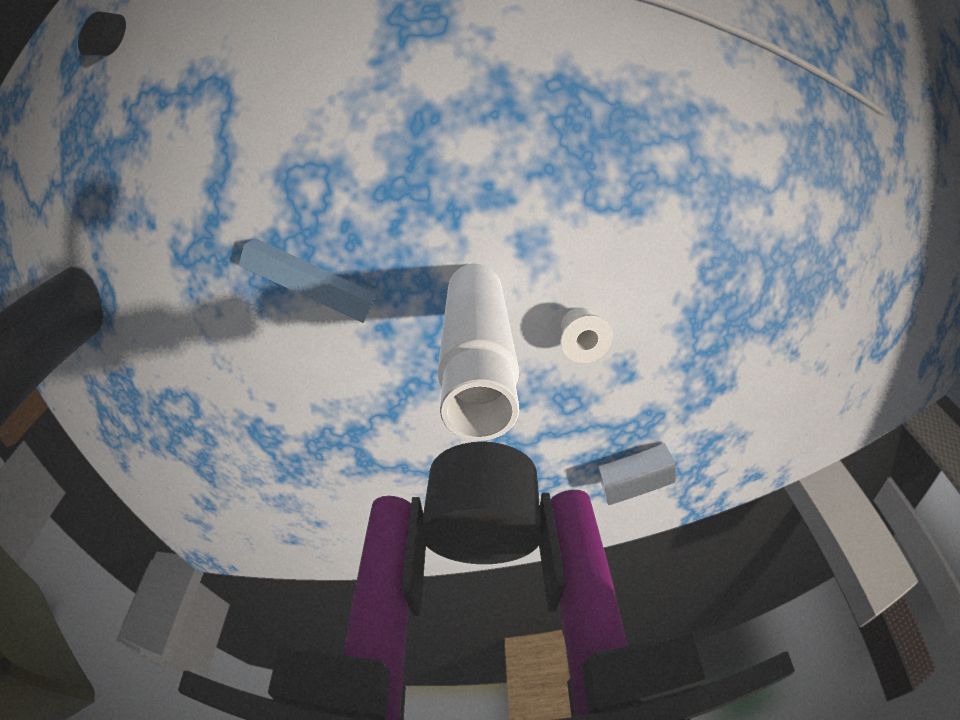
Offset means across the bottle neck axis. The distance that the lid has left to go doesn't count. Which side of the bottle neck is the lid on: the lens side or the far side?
the far side

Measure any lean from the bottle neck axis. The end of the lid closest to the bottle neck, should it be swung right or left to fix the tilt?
It should be swung left.

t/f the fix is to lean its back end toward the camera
true

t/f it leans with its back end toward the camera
false
